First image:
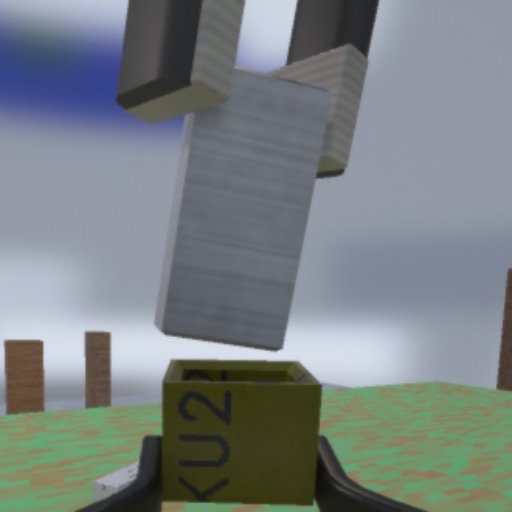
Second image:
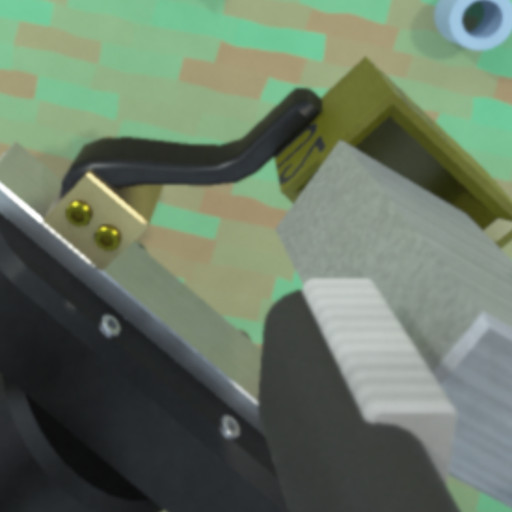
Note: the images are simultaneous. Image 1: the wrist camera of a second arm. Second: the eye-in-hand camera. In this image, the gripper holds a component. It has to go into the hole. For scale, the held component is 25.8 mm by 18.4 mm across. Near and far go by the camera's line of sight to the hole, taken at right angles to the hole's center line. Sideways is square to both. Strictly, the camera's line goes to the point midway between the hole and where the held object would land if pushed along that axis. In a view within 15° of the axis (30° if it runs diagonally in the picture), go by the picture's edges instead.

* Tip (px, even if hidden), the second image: (369, 219)
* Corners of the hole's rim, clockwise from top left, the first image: (183, 361), (287, 363), (302, 380), (179, 378)
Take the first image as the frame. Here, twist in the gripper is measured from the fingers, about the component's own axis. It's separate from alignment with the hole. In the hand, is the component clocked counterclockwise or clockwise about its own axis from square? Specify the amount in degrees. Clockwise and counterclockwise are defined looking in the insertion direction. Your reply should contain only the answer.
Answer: Clockwise, 30.8 deg
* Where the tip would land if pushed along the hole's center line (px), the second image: (361, 201)
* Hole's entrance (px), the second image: (404, 207)
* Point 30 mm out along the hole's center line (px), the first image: (241, 238)
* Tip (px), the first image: (213, 339)
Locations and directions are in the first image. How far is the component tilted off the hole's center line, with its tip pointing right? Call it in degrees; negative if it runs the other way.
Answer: -8.4
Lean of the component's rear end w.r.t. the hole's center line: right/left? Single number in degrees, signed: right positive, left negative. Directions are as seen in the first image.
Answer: 8.4
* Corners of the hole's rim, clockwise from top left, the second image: (309, 192), (391, 119), (501, 223), (416, 292)
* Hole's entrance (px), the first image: (237, 370)
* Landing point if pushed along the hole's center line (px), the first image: (212, 373)
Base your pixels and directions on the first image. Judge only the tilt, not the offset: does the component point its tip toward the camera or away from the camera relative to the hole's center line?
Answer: Toward
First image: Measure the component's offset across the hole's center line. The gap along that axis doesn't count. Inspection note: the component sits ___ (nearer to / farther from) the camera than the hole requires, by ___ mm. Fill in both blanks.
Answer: Nearer to, 4.6 mm
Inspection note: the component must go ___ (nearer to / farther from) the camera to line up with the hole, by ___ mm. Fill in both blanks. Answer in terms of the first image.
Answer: Farther from, 4.6 mm
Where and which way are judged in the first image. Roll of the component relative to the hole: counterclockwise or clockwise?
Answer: Counterclockwise
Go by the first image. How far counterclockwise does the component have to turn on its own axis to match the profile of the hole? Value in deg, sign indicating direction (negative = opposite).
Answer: -11.0
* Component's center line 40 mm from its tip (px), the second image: (477, 365)
